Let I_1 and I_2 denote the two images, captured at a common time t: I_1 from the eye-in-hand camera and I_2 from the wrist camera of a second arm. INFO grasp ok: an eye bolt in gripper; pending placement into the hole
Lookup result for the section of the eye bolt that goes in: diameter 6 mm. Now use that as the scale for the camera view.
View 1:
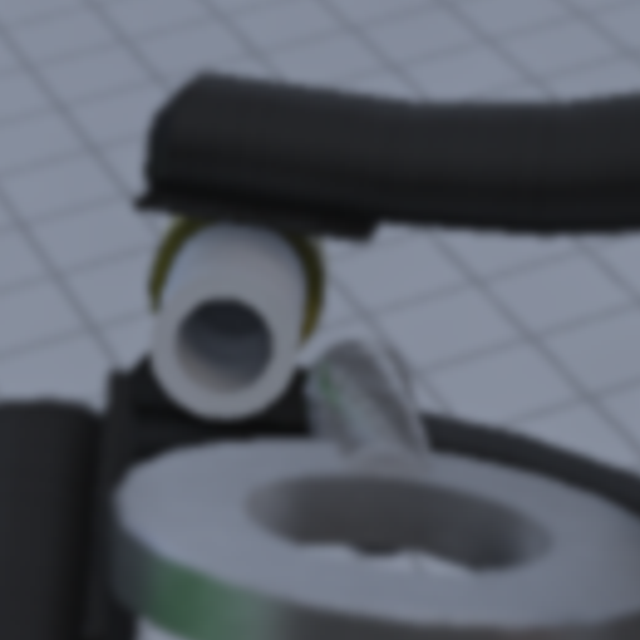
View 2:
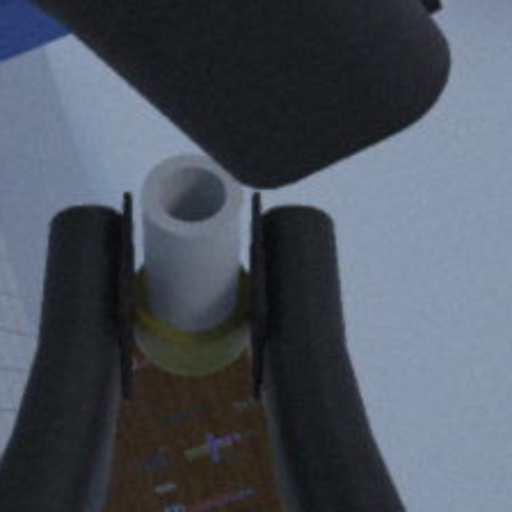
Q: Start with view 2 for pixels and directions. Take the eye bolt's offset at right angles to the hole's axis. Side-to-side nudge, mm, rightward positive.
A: -5 mm

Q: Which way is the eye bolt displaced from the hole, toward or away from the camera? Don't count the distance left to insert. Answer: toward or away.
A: toward
